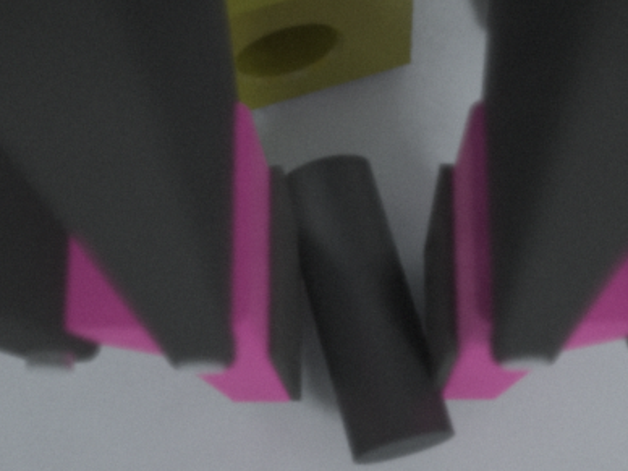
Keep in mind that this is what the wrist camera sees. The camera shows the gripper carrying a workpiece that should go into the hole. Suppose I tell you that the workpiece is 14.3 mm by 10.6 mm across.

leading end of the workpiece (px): (324, 177)
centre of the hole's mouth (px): (288, 55)
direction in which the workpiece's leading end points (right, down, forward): [-0.26, -0.92, 0.30]
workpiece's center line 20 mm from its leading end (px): (359, 297)
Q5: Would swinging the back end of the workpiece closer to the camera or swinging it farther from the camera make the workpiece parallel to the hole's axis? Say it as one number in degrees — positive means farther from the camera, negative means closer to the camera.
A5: 6
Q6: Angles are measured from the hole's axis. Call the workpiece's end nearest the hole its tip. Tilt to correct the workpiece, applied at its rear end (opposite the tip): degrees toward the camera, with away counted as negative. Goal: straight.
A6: -6°
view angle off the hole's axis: 58°
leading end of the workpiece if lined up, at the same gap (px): (321, 160)
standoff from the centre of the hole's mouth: 17.2 mm
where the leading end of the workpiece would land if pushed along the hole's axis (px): (292, 76)
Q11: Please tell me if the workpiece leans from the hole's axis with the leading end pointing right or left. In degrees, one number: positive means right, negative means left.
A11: 1
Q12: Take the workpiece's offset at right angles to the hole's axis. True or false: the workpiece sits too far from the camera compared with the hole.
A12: True
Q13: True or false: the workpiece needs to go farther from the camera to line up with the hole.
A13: False
